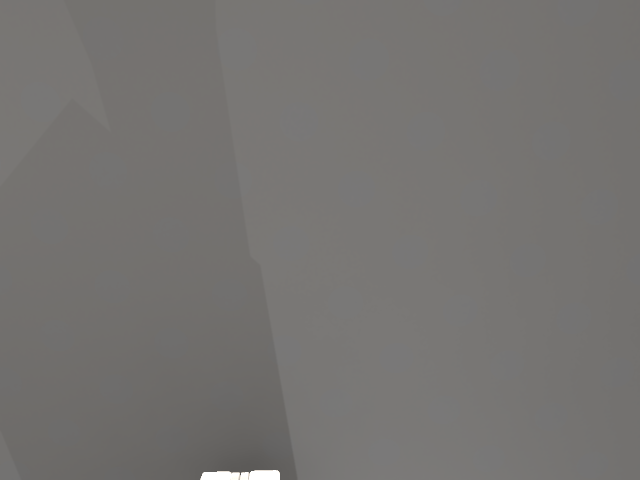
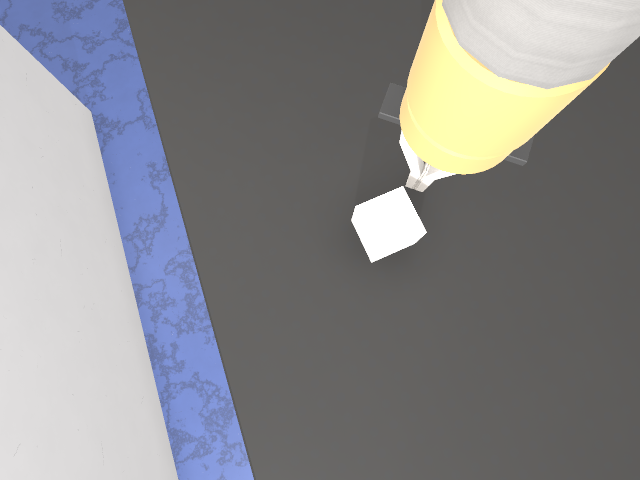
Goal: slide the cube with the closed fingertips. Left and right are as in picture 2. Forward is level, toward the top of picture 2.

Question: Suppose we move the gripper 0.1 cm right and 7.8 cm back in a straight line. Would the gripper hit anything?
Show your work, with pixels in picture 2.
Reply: Path of the gripper's tip: (415, 183) to (422, 276)
Height above the table: 0.6 cm to 0.6 cm
After 2.5 cm, a finger hits the cube at (410, 200).
Answer: Yes
